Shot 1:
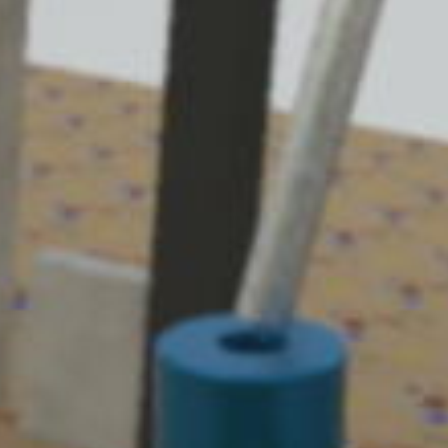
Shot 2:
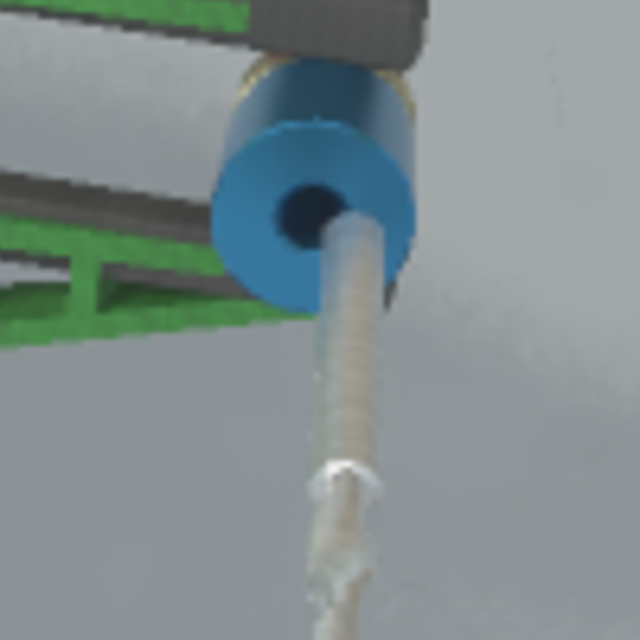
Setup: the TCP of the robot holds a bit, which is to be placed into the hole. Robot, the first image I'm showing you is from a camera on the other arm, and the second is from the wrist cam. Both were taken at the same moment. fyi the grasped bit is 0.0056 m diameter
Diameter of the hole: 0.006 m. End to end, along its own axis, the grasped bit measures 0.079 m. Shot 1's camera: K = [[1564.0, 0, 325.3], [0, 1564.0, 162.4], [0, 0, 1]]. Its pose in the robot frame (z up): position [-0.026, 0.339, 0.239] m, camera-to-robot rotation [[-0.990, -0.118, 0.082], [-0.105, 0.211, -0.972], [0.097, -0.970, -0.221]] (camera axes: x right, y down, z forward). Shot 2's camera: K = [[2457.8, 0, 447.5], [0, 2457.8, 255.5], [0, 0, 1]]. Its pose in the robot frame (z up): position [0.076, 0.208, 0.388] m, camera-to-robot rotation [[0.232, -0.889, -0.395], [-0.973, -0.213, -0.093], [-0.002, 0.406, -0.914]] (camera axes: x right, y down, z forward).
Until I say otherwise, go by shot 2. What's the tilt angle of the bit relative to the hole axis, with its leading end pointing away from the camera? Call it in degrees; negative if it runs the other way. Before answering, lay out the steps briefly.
Leading end at (354, 235)
30 mm back along its center line: (346, 449)
If it were straight, that would be at (344, 368)
The difference has a component of 85.2 px further from the camera
At about 11.88 px/mm, that's 85.2 / 11.88 = 7.2 mm
Its rear end leans asin(7.2 / 30) = 14° that way, so its leading end points nearer to the camera
Answer: -14

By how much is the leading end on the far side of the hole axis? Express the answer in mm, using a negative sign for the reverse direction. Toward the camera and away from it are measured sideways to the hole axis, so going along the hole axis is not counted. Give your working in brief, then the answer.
Shot 2: leading end at (354, 235), hole at (313, 220)
Shot 1: leading end at (262, 323), hole at (252, 342)
Let g be the gap along the axis, d the offset away from shot 2's camera, and s the offset to the right in shot 2
s ≈ 3.7 mm
In shot 2 it looks 0.9 mm out along the axis: 0.34 g + 0.94 d - 0.02 s = 0.9
In shot 1 it looks 1.9 mm out along the axis: 0.95 g + 0.33 s = 1.9
Solving: g = 0.7 mm, d = 0.8 mm
Answer: 0.8

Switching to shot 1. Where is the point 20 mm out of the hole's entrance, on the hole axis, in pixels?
(257, 134)

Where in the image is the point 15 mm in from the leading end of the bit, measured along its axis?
(303, 176)

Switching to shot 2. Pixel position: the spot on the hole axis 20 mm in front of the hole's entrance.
(303, 303)

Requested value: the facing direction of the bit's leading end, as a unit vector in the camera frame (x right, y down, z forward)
[-0.01, -0.56, 0.83]

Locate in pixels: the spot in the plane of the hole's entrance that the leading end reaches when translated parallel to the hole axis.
(354, 232)

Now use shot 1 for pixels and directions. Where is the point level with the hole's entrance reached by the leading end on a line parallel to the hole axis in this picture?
(262, 330)
